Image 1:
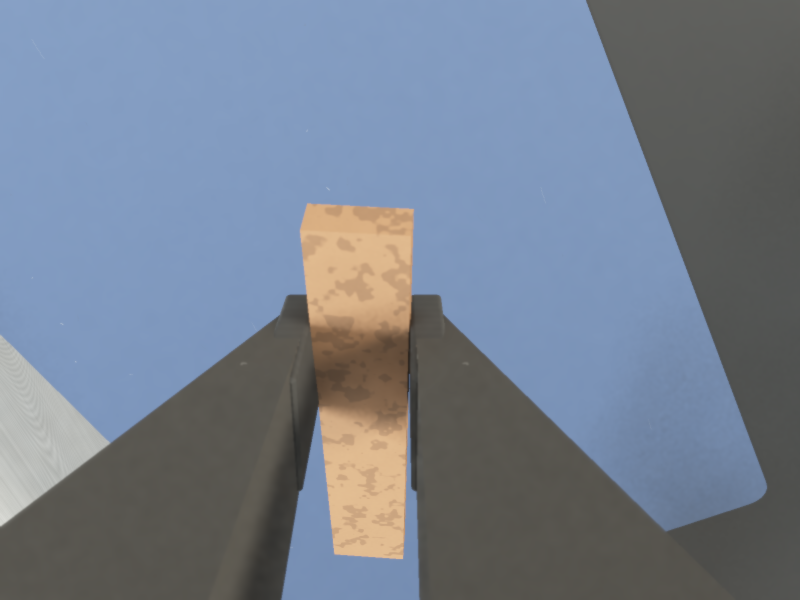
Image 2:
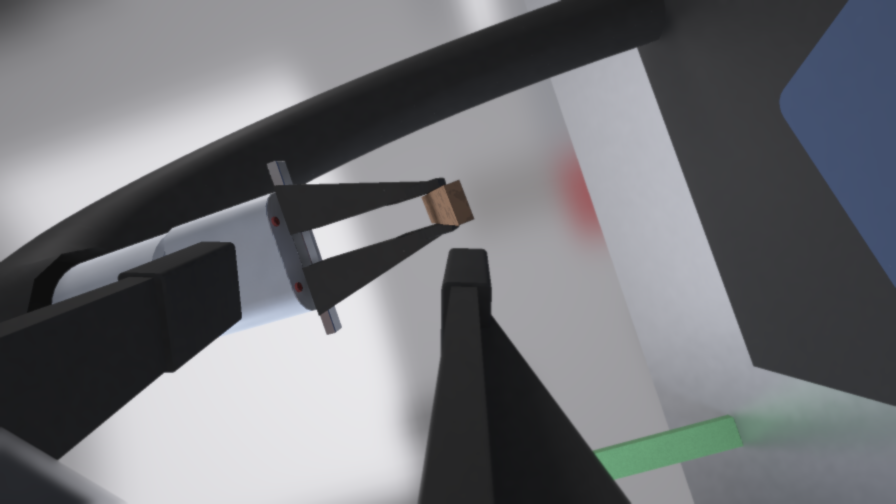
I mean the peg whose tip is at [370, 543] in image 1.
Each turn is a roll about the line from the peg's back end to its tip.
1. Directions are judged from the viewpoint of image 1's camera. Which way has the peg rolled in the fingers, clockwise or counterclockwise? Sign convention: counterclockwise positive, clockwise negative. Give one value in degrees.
-4.1
